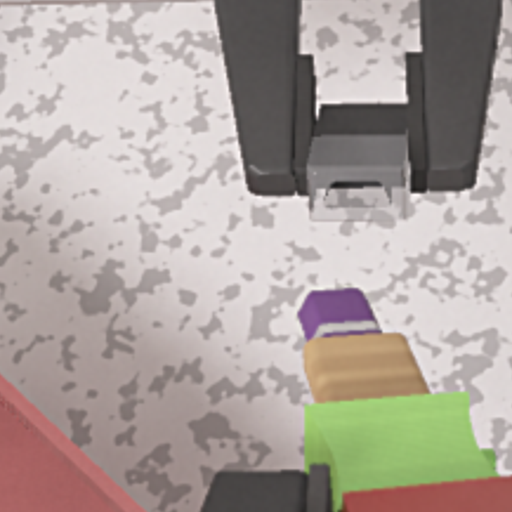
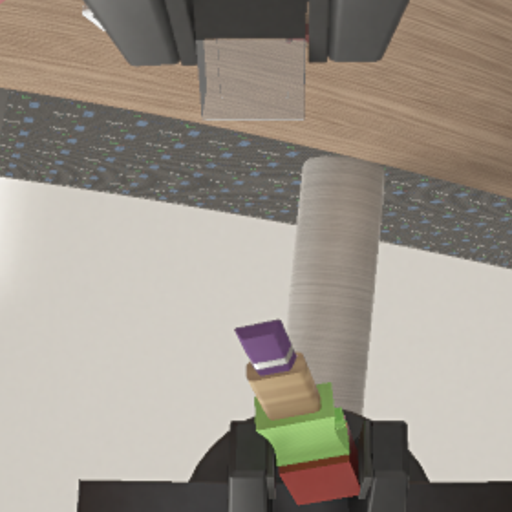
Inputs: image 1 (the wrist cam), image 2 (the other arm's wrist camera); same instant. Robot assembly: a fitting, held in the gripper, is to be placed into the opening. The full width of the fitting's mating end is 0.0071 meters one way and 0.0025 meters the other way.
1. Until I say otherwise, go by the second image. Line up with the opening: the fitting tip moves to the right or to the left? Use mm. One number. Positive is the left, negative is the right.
-0.5
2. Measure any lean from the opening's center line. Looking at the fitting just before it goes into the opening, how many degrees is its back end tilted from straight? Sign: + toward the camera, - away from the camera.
-3°
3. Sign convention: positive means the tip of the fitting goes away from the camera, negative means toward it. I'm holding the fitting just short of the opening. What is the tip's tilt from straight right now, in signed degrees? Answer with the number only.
-3
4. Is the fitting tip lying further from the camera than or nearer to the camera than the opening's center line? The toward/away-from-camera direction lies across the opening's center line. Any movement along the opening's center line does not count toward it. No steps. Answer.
nearer
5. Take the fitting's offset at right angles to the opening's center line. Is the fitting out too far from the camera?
No
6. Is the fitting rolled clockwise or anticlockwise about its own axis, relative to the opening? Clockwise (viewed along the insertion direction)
clockwise
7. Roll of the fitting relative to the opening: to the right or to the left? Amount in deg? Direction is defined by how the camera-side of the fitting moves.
right, 4 degrees
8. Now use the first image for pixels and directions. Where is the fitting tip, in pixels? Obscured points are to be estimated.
(334, 300)
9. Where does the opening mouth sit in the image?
(357, 195)
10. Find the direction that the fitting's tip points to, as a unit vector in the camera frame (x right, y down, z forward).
[-0.27, -0.59, 0.76]
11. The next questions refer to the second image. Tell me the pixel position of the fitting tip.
(257, 330)
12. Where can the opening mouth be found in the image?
(254, 105)
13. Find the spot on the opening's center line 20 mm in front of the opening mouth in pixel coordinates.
(257, 229)
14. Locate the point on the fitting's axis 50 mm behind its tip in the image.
(326, 475)
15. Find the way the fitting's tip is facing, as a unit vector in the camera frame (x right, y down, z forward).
[-0.22, -0.51, -0.83]
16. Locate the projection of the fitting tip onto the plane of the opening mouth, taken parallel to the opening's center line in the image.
(250, 124)
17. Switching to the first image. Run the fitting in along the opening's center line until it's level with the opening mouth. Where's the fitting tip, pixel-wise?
(352, 164)
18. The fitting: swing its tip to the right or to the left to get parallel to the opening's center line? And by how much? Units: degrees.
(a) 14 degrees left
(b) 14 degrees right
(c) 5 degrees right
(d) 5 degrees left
b
